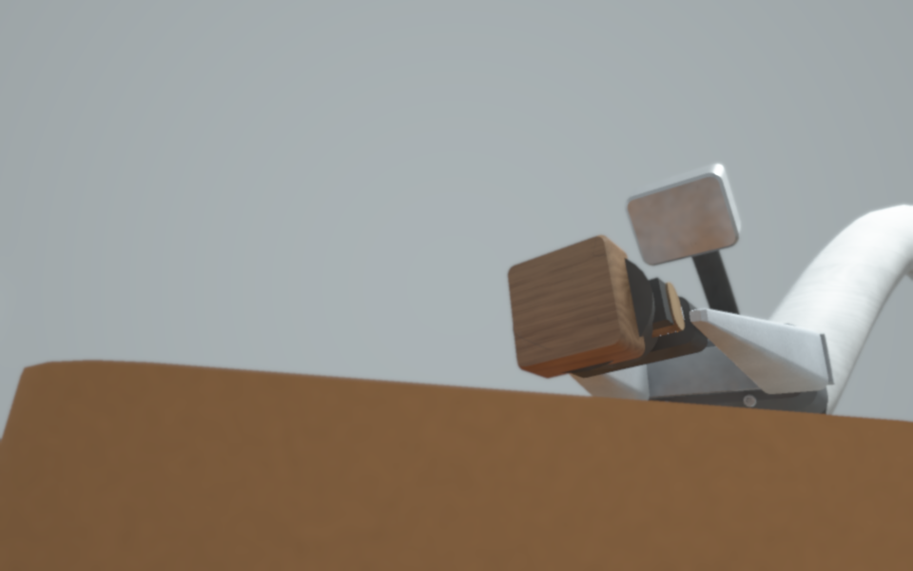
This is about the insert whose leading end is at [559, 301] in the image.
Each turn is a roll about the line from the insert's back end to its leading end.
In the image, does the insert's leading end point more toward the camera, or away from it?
Toward
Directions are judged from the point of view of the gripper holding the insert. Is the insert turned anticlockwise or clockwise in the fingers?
Clockwise
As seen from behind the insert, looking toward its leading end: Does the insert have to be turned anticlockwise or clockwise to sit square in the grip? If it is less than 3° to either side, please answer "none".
Anticlockwise
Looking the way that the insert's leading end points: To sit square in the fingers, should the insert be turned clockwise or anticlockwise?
Anticlockwise
